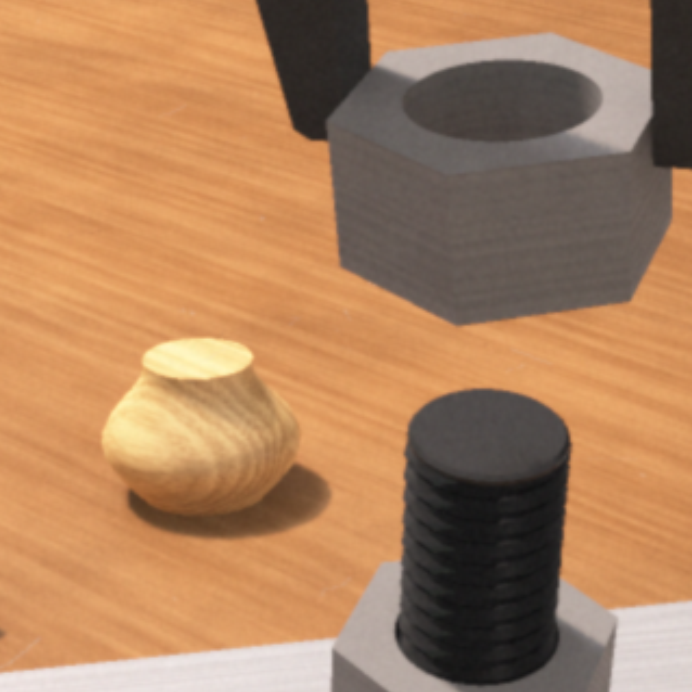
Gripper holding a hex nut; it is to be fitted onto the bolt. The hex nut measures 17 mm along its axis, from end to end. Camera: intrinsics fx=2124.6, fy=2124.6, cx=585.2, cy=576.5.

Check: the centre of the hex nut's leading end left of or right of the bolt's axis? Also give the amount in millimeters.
1 mm right

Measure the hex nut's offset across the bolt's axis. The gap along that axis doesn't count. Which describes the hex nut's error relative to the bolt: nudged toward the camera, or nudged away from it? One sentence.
It's nudged toward the camera.

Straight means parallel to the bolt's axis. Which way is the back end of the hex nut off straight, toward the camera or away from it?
Away from the camera, by 2°.

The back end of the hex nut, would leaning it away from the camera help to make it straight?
No

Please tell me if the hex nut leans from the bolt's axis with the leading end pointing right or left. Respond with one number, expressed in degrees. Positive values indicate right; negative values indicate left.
+5

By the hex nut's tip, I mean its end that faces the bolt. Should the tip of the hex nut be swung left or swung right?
It should be swung left.

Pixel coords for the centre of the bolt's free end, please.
(489, 430)

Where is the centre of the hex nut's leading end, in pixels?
(508, 246)

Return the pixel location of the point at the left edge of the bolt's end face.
(412, 425)

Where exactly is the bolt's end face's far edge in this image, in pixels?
(492, 388)

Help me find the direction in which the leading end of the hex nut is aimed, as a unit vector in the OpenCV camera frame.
[0.02, 0.81, 0.59]

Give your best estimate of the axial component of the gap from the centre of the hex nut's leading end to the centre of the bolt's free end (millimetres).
26

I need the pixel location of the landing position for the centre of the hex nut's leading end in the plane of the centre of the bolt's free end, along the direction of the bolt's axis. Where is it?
(495, 447)

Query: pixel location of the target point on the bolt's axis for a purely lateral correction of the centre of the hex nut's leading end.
(501, 230)
